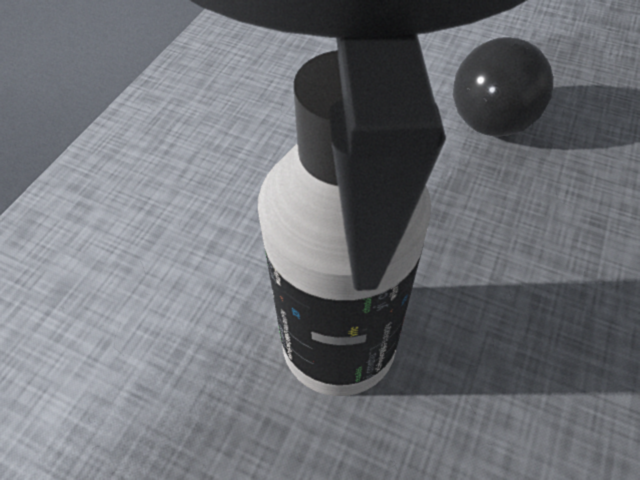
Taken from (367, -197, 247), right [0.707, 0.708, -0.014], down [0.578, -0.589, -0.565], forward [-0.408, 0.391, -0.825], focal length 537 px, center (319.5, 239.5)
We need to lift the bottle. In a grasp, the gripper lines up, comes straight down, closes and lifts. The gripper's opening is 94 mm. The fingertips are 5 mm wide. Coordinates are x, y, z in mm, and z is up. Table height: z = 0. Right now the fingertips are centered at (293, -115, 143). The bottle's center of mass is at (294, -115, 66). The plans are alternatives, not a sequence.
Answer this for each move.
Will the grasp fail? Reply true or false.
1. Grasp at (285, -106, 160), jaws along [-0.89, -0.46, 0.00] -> true
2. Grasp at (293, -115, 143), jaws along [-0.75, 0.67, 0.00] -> false
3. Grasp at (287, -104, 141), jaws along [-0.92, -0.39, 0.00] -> true
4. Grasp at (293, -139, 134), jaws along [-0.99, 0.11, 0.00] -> true
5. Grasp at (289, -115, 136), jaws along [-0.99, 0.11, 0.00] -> false
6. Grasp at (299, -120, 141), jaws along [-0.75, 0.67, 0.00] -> false
